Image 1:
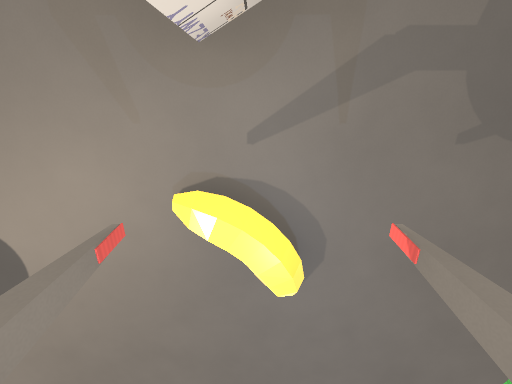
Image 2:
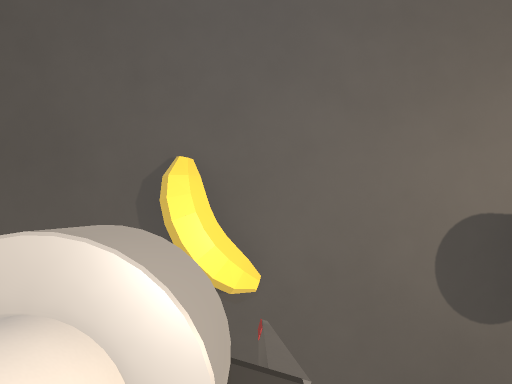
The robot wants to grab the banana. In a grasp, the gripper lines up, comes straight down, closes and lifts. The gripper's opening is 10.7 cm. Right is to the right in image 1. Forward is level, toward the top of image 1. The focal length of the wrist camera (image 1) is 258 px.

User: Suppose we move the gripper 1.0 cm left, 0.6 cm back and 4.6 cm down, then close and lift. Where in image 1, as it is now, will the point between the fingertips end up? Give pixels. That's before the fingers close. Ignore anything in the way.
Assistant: (239, 198)

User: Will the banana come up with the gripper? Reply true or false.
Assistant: false
